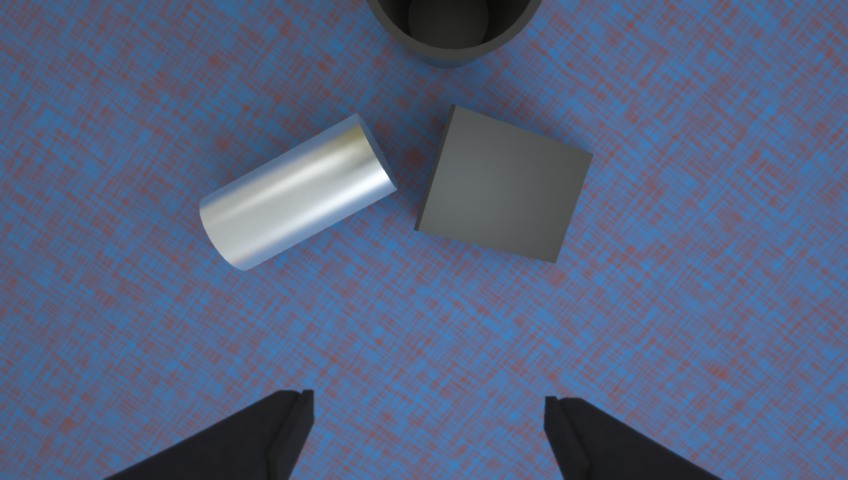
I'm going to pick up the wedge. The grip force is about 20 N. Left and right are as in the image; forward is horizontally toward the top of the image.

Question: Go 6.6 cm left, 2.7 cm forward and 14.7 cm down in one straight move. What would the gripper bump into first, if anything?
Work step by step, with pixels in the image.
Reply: Path of the gripper's tip: (428, 408) to (289, 207)
Height above the table: 18.0 cm to 3.3 cm
After 15.6 cm, a finger hits the solid steel rod at (239, 218).
Answer: The solid steel rod
